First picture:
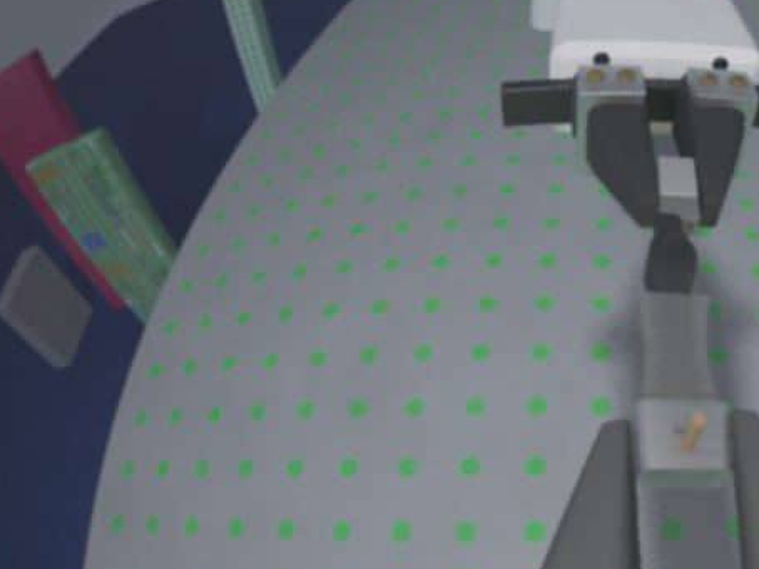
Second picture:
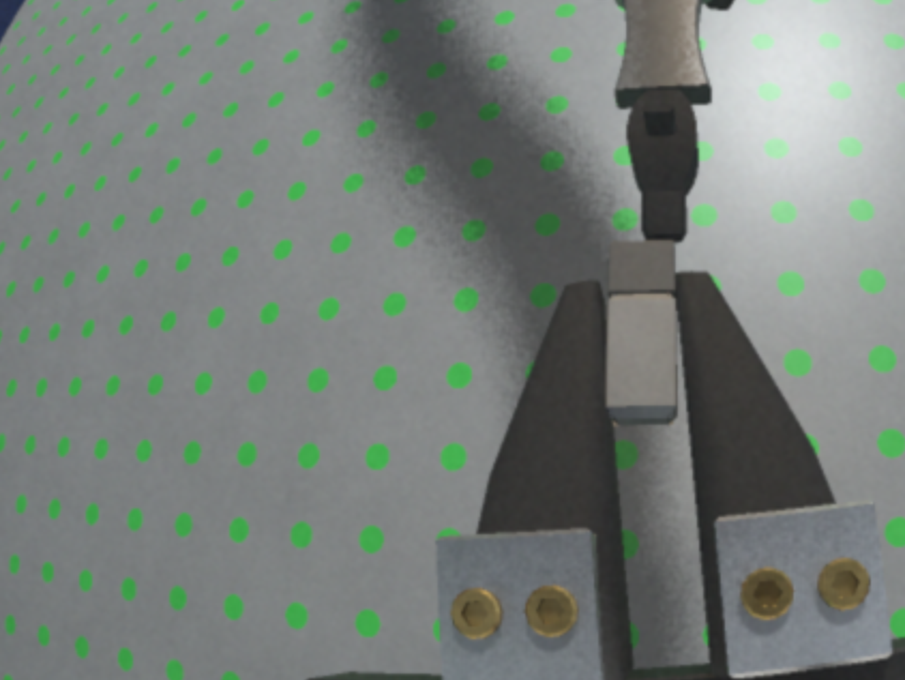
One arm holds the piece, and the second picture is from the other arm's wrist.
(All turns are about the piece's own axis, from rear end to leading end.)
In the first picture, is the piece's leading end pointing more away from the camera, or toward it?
Away

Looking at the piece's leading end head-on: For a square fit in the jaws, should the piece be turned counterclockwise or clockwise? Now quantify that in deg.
Clockwise, 13.4 deg
